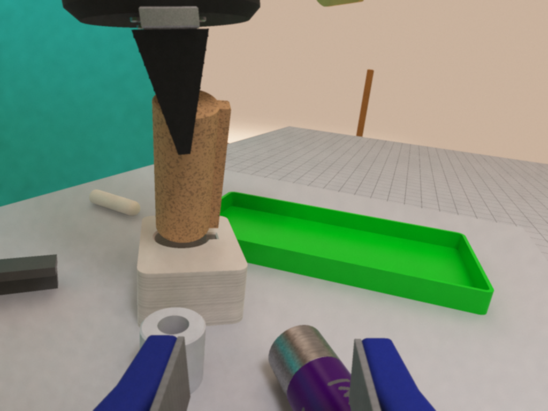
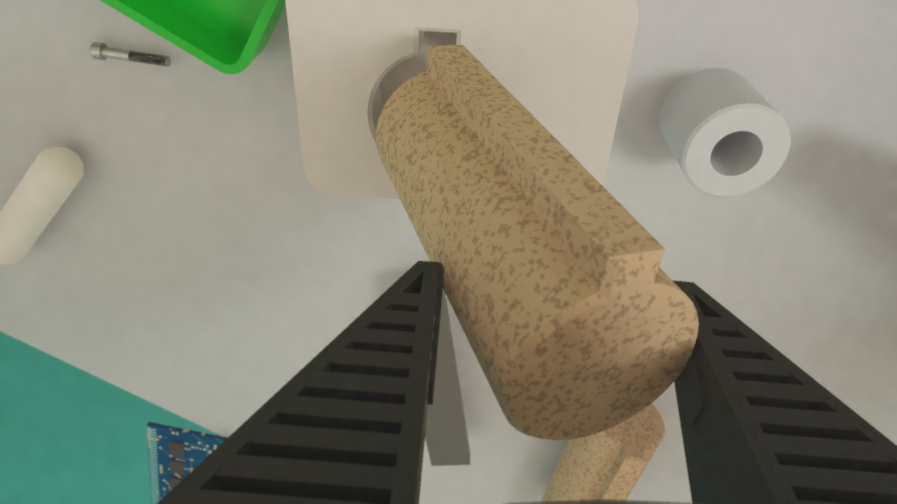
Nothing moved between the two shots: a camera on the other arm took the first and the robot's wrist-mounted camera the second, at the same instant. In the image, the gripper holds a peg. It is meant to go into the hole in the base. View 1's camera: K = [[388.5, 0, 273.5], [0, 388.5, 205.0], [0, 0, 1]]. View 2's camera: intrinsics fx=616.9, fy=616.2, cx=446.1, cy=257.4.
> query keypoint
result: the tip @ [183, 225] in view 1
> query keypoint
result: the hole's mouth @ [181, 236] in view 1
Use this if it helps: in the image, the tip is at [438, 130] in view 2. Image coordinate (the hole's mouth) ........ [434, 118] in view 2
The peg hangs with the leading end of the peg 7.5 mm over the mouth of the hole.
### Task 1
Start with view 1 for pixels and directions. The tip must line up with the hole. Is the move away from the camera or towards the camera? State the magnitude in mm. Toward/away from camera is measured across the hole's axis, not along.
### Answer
away, 1.4 mm

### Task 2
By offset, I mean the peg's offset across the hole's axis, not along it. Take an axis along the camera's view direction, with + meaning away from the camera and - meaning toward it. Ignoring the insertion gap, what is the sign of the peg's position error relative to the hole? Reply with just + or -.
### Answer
-

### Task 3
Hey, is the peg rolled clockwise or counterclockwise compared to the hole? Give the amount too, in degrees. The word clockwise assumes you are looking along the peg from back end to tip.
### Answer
clockwise, 1°

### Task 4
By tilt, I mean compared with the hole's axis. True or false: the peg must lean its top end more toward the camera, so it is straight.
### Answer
False

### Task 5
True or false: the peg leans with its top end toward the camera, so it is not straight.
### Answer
True

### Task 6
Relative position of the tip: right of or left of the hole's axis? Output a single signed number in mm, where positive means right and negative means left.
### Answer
0.5
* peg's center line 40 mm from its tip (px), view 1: [184, 167]
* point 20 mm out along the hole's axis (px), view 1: [182, 203]
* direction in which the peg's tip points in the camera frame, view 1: [-0.17, 0.76, 0.63]
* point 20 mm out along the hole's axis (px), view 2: [428, 155]
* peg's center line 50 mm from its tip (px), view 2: [526, 257]
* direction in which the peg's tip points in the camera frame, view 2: [-0.31, -0.59, 0.75]
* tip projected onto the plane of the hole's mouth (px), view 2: [440, 117]
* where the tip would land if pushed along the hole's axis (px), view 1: [182, 237]

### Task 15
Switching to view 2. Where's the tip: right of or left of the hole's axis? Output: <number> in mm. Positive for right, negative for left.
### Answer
1.3

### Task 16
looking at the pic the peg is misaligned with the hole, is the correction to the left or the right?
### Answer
to the left
